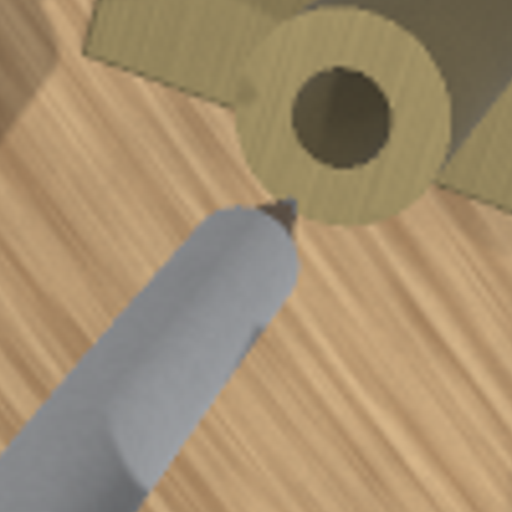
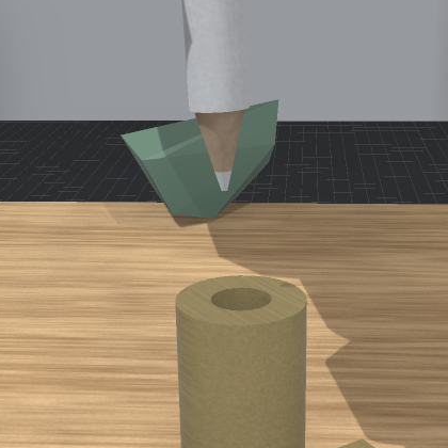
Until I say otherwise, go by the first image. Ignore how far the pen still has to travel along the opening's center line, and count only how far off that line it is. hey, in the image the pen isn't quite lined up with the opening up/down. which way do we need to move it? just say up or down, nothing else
up
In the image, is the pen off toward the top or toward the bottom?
Bottom
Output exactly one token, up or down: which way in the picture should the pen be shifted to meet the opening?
up
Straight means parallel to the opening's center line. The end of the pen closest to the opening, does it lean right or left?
It leans right.
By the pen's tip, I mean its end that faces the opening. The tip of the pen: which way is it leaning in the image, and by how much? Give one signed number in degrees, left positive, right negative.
-2°
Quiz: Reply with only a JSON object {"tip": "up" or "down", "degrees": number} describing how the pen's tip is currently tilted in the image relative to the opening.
{"tip": "up", "degrees": 4}
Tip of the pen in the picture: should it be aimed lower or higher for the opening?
lower
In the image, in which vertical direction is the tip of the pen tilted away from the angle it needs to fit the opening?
Up
